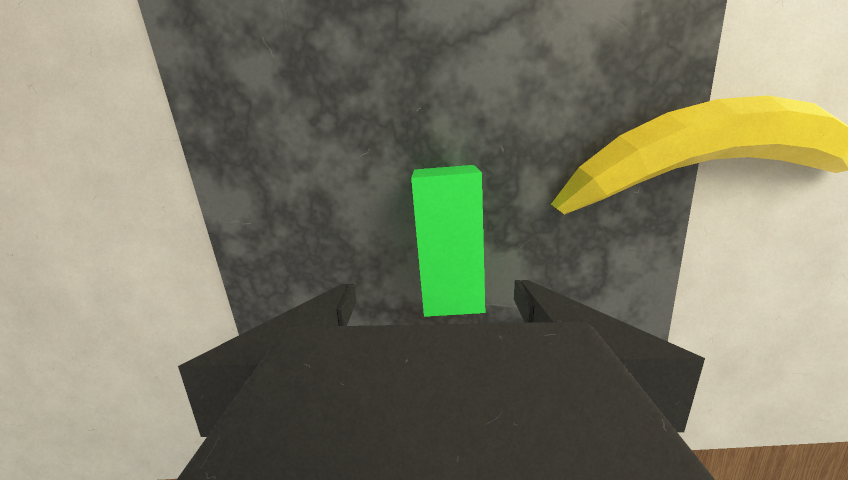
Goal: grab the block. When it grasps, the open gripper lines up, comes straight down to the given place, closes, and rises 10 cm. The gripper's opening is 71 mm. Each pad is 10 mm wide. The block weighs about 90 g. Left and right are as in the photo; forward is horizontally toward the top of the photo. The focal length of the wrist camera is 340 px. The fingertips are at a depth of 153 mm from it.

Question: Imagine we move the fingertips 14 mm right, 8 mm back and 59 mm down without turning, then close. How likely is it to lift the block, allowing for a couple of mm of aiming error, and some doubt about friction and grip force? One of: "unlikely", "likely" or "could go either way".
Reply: likely

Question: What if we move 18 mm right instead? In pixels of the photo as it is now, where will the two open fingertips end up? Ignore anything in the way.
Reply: (395, 293) and (555, 289)

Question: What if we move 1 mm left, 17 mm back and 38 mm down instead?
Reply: (370, 288) and (494, 286)

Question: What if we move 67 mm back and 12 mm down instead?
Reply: (368, 392) and (498, 390)

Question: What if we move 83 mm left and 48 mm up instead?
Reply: (70, 360) and (287, 356)

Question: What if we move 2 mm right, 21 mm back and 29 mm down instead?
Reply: (371, 301) and (501, 299)

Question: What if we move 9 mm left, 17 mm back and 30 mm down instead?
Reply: (353, 294) and (482, 291)

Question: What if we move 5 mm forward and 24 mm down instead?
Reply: (364, 261) and (503, 258)

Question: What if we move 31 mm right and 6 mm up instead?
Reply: (423, 299) and (588, 296)
